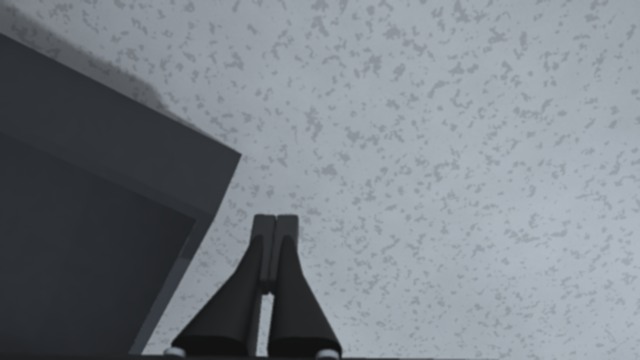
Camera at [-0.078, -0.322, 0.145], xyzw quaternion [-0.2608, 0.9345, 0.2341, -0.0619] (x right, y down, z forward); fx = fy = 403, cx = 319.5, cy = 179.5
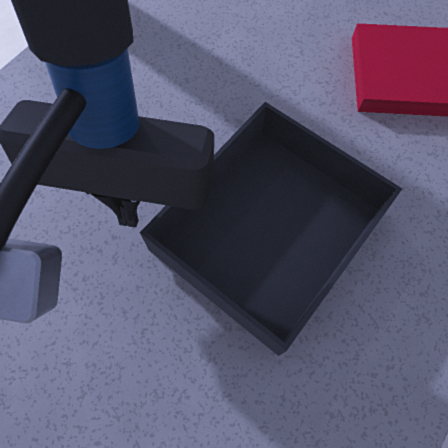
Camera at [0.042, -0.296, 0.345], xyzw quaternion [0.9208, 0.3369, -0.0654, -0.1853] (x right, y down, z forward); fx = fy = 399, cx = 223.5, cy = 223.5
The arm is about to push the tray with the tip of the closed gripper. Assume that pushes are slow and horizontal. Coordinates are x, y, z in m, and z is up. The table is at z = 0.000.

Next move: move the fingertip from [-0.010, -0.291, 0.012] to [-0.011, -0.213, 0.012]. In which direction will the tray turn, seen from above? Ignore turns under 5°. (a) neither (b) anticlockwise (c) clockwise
a
